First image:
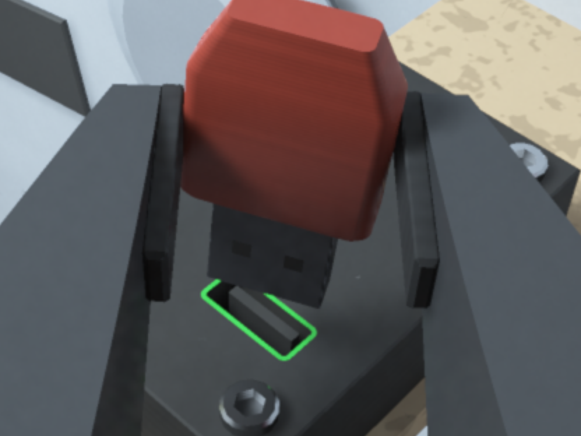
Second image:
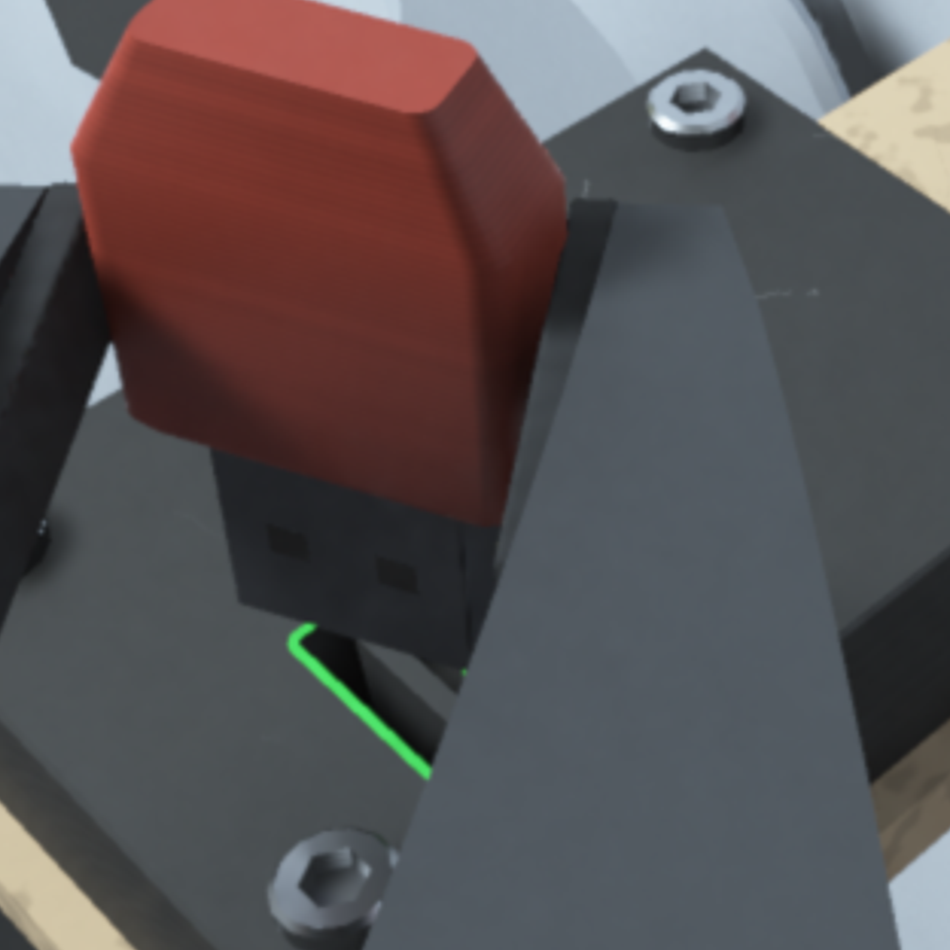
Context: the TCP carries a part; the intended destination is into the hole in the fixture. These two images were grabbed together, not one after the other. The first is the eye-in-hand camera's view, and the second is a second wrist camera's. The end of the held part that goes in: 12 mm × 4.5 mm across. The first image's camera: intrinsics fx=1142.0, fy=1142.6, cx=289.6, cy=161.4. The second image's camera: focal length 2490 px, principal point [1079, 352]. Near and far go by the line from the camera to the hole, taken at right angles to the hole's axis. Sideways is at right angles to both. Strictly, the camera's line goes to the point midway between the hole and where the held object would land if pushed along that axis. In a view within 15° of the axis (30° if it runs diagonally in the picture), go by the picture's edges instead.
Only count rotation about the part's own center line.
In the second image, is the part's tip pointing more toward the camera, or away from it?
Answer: Away

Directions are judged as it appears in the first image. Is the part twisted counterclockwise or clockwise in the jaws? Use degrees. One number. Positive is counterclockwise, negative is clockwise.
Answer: -16.0

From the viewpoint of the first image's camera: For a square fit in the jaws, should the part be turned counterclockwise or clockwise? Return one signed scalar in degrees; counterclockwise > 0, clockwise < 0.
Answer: 16.0
